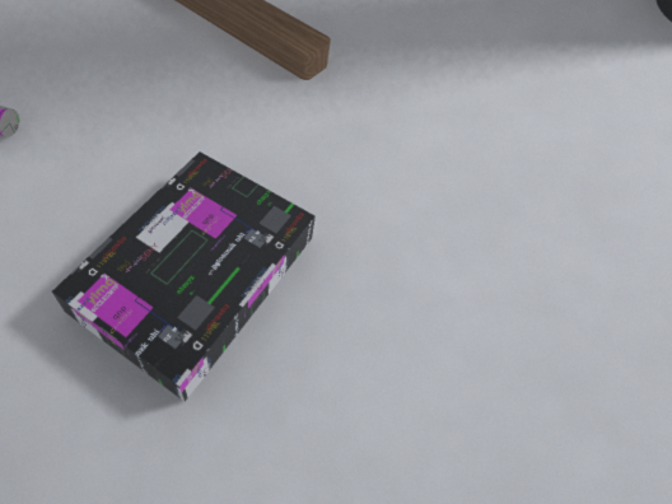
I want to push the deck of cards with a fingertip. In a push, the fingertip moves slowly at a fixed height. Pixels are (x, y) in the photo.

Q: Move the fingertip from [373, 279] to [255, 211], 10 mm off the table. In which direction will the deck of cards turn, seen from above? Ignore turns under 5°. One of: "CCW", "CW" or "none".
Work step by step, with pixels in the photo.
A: In the photo, it goes mostly left.
The center of mass is at [193, 262].
The push's line passes above the center of mass.
Pushing left, above the center of mass, turns it counterclockwise.
Answer: CCW
